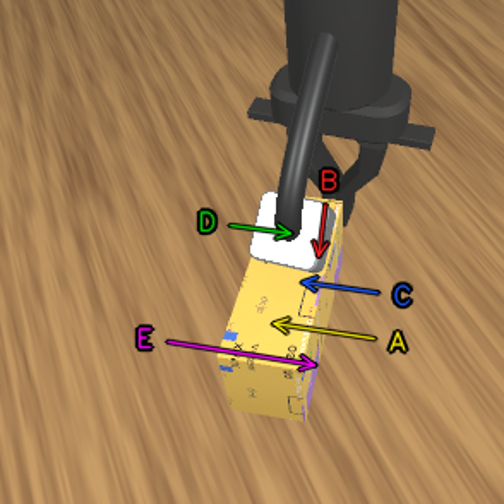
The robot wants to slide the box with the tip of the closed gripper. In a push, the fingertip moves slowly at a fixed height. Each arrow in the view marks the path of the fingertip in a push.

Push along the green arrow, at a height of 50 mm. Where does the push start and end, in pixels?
From (230, 225) to (290, 233)

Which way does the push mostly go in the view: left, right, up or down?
right

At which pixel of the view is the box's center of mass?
(288, 302)

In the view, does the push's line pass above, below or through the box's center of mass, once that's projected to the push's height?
Above it

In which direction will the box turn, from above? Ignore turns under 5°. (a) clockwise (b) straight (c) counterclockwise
a
